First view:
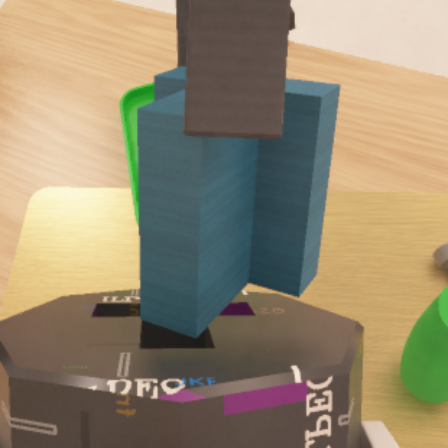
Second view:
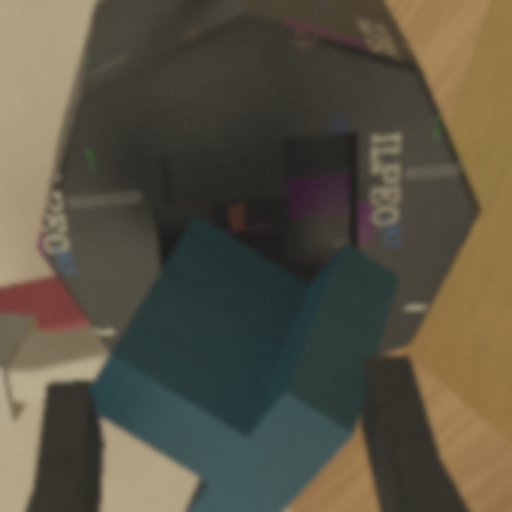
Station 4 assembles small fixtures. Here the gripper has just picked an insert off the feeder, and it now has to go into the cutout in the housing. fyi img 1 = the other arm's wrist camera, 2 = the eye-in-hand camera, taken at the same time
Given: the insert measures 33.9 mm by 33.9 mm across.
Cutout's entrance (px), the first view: (174, 322)
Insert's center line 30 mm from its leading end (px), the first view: (215, 148)
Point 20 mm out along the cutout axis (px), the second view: (266, 294)
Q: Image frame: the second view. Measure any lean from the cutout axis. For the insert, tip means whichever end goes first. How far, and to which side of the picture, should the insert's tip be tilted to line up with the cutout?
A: 19° to the left
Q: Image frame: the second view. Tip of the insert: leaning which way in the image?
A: Right
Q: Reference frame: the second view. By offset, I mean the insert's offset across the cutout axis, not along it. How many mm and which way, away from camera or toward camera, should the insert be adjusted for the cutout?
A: 7.3 mm toward the camera.
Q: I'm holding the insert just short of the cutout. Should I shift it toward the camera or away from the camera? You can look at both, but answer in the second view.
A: I should shift it toward the camera.
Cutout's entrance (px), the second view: (257, 233)
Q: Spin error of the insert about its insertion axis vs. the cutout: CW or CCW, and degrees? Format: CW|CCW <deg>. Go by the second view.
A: CW 32
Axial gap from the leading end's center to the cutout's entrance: 7.1 mm
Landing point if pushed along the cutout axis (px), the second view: (260, 268)
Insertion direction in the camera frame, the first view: [0.01, 0.99, 0.12]
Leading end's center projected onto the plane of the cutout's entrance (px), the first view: (209, 322)
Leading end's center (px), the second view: (263, 289)
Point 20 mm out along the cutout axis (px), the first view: (173, 226)
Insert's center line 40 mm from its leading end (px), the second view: (194, 438)
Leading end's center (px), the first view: (209, 288)
